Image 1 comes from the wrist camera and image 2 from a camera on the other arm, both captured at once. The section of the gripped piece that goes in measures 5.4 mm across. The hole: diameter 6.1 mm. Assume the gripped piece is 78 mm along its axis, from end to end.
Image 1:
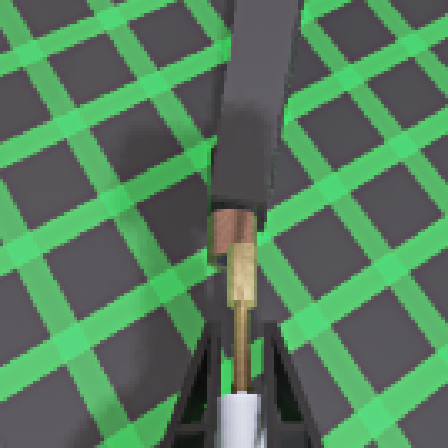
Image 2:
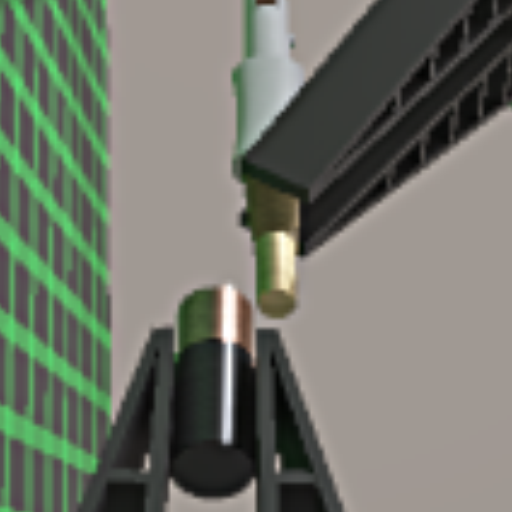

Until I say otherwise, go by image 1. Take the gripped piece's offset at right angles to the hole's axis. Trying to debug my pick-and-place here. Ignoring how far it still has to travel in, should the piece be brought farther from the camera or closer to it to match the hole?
Farther
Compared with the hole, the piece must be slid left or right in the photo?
Left
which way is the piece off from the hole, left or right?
right
